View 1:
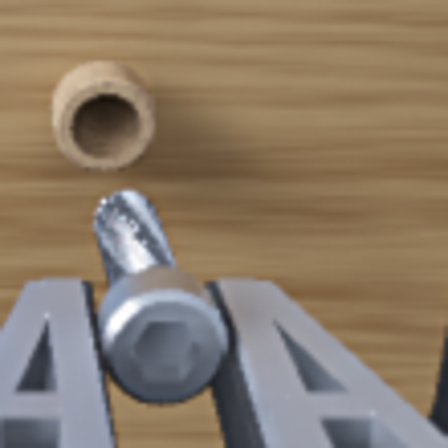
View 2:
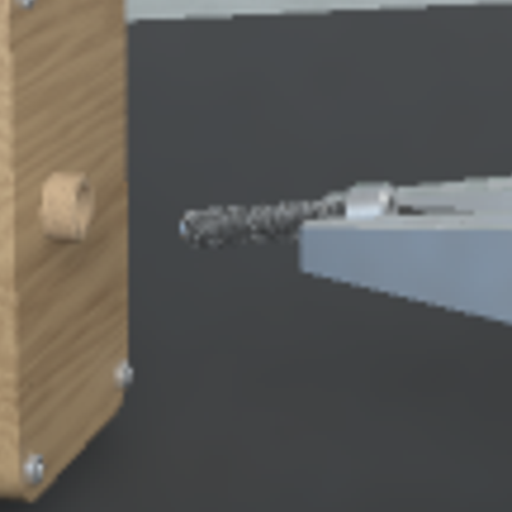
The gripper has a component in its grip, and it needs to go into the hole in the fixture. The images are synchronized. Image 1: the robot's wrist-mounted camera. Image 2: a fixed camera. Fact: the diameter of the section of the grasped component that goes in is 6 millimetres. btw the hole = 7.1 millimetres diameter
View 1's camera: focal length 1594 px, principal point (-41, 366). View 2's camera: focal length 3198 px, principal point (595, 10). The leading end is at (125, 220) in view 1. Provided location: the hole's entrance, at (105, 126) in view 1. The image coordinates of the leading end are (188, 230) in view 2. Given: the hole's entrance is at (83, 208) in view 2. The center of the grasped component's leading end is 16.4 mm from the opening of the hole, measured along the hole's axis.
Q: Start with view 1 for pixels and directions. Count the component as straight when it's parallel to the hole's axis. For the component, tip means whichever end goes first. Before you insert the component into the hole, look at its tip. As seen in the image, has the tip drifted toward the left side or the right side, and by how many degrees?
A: The left side, 2 degrees

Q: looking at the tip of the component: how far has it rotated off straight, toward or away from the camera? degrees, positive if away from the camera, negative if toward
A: +8°

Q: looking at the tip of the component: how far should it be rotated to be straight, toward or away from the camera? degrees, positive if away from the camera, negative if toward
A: -8°

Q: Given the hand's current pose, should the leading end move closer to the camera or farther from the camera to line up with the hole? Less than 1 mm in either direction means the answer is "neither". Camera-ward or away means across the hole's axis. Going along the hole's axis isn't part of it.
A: closer

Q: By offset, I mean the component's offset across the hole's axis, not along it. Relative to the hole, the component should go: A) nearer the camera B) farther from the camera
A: A
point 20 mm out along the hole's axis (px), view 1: (123, 211)
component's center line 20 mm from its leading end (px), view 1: (148, 295)
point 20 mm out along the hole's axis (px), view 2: (209, 215)
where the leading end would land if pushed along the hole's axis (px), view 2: (84, 224)
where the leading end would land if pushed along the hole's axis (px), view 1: (111, 151)

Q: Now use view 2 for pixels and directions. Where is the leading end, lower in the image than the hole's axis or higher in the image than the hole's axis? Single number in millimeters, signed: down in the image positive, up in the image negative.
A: 2.4

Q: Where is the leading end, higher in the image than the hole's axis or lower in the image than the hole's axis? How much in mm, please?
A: 2.4 mm lower
